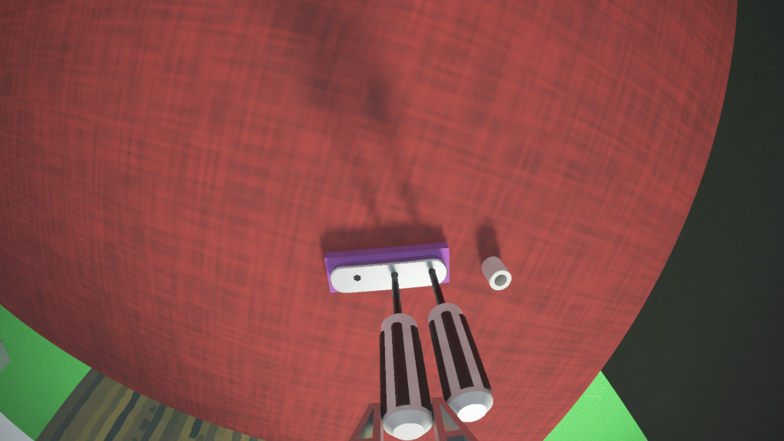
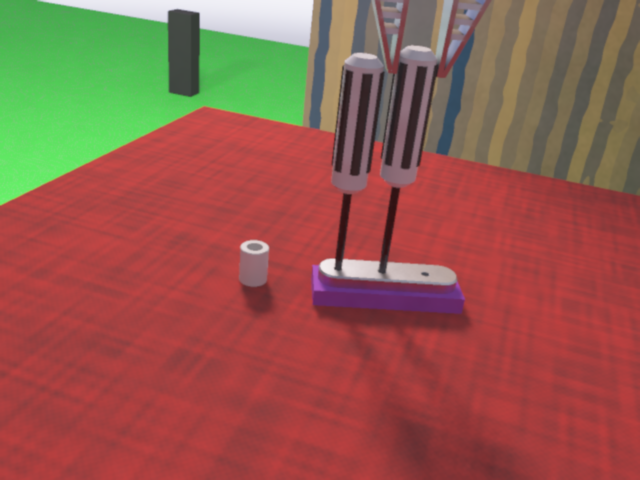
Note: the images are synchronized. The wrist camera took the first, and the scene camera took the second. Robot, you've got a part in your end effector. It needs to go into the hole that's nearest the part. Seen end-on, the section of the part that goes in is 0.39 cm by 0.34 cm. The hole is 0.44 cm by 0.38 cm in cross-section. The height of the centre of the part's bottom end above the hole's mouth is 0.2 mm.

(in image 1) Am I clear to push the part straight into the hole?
Yes. It's lined up and straight, so slide it straight in.
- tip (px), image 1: (394, 275)
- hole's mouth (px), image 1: (394, 275)
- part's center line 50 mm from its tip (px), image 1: (399, 330)
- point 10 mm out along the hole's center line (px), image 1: (395, 284)
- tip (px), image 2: (382, 271)
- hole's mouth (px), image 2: (381, 271)
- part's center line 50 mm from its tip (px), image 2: (398, 172)
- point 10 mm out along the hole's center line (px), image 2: (384, 252)
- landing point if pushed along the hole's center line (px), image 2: (382, 271)
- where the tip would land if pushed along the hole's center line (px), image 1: (394, 274)
